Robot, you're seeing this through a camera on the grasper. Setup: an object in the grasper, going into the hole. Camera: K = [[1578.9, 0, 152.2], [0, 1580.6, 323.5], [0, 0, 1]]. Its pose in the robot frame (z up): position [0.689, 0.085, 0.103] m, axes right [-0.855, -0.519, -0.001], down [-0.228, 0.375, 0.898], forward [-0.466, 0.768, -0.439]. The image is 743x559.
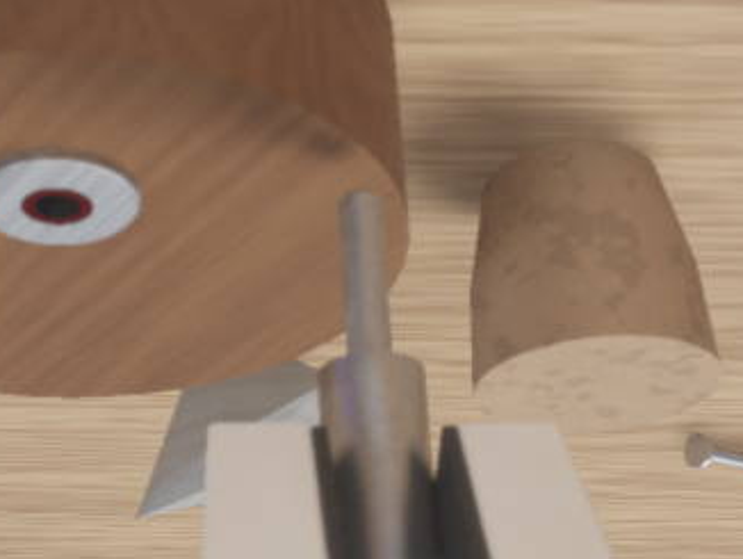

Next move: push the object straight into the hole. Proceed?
Not yet. Shift the object 29 mm left and 5 mm away from the camera. Then guide it straight in.
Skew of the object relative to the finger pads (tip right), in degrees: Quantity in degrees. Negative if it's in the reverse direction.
0.1
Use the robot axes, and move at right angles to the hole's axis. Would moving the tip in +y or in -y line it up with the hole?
+y
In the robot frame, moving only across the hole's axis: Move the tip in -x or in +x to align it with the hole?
+x
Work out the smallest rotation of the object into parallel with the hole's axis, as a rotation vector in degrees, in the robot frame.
[0, 0, 0]
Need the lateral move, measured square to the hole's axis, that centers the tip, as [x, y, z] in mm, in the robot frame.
[21.2, 20.0, 0.0]
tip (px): x=359, y=196
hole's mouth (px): x=57, y=206
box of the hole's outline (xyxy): [33, 194, 80, 218]
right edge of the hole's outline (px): x=80, y=206
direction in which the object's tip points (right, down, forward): [0.00, -0.90, 0.44]
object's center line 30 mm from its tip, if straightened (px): x=379, y=503
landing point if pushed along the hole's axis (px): x=358, y=174
